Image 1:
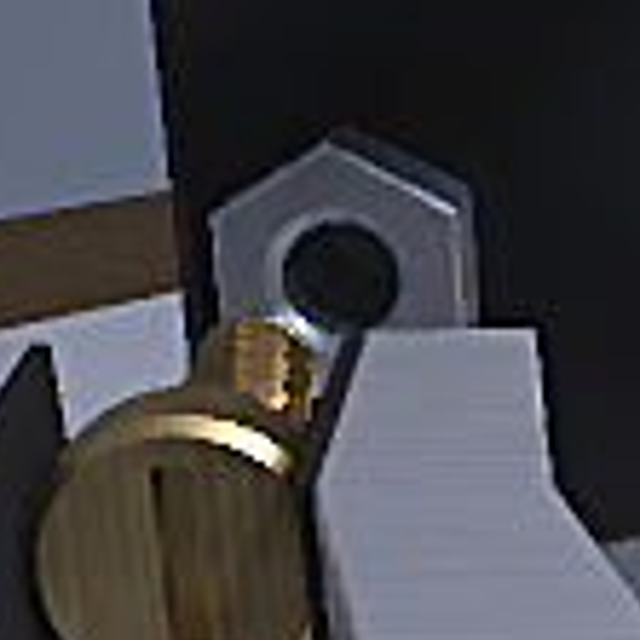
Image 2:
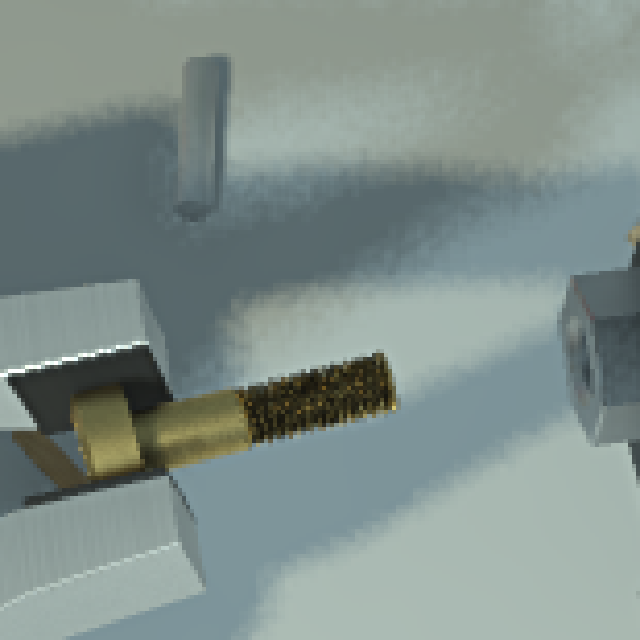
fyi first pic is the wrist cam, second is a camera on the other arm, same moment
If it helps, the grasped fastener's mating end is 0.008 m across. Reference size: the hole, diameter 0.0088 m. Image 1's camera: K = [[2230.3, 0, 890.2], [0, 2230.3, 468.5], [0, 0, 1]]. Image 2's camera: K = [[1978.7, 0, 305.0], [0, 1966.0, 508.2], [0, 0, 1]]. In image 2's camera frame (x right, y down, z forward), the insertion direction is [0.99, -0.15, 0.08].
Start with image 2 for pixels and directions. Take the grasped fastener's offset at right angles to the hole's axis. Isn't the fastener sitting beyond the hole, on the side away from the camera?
Yes
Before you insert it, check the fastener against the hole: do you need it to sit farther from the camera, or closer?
Closer
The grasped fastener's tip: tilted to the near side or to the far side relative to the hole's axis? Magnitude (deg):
2 deg to the far side
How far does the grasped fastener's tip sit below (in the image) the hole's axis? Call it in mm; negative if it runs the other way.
-1
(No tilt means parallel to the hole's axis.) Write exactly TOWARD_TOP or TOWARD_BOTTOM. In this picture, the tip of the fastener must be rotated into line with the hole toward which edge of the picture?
TOWARD_BOTTOM
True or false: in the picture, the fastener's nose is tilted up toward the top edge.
True
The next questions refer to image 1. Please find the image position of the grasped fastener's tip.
(255, 372)
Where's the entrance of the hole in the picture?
(338, 282)
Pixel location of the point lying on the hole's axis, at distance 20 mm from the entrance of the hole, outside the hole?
(287, 347)
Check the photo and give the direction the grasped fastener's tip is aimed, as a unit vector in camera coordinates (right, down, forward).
[-0.17, -0.30, 0.94]
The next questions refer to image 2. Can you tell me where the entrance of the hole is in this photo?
(579, 362)
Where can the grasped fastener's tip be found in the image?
(389, 381)
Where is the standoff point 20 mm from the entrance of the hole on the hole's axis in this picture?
(415, 386)
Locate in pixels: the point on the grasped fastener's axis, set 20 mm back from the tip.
(227, 422)
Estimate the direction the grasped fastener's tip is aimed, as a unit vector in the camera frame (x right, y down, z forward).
[0.96, -0.25, 0.11]
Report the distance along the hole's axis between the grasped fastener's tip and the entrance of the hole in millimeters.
23 mm
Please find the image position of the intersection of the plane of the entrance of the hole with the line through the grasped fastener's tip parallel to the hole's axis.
(575, 354)
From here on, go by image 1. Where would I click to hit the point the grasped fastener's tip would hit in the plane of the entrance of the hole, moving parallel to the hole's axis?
(318, 294)
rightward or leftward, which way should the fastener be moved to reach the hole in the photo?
rightward
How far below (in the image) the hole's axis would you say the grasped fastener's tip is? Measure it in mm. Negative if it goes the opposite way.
1
